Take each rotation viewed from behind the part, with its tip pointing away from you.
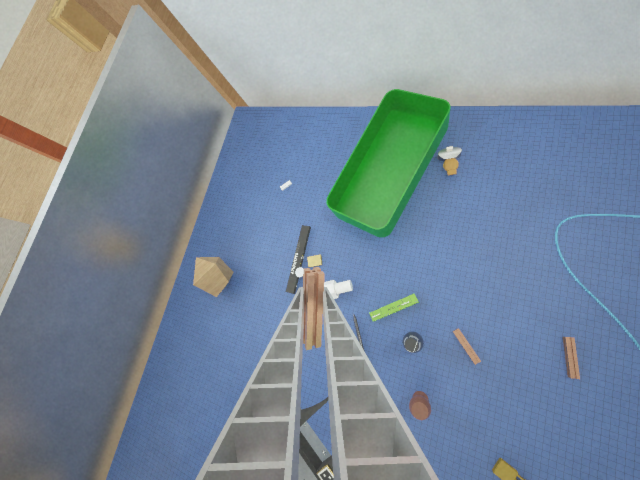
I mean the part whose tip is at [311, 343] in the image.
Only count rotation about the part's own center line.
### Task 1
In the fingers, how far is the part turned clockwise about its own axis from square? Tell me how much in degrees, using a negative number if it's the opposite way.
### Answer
-18
